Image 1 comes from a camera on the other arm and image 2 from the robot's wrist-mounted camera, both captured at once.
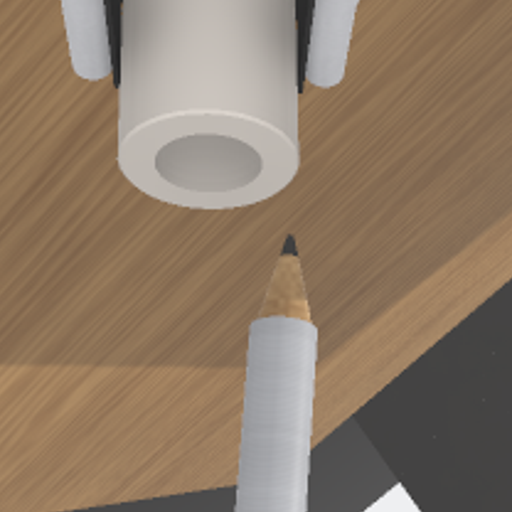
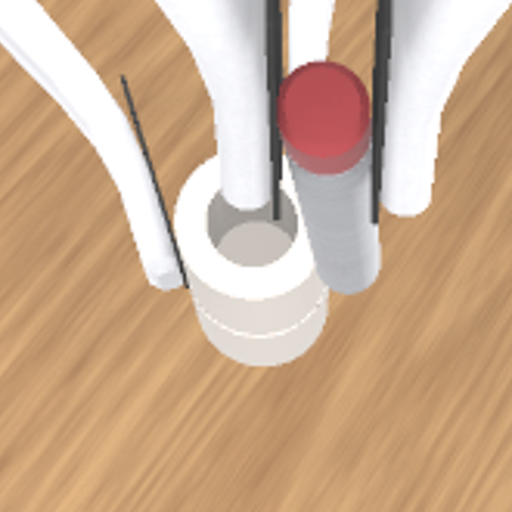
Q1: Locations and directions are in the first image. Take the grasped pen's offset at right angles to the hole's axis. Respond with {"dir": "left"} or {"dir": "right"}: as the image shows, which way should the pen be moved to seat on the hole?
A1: {"dir": "left"}
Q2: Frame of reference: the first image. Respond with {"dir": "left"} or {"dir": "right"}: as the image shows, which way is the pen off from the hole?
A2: {"dir": "right"}
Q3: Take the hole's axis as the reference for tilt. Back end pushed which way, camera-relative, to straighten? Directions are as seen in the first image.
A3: Toward the camera.
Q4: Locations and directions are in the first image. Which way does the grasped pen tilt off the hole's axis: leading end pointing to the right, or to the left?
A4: right
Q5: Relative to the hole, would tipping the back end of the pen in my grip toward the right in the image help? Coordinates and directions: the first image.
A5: Yes
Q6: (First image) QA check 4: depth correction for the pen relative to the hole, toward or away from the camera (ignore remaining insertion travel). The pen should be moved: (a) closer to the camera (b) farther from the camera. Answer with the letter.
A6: a
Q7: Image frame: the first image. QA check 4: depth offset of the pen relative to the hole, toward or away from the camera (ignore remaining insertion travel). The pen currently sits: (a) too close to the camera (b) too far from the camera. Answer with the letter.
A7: b
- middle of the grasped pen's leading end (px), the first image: [290, 235]
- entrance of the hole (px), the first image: [208, 164]
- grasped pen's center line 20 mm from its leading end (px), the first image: [281, 365]
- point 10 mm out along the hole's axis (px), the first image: [208, 229]
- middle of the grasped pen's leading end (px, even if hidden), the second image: [350, 280]
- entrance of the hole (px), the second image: [252, 222]
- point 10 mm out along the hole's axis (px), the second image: [249, 201]
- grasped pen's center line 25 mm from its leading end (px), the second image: [345, 246]
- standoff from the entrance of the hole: 2.9 mm
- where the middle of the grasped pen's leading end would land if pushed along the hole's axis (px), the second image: [350, 285]
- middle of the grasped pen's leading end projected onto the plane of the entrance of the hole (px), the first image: [290, 218]
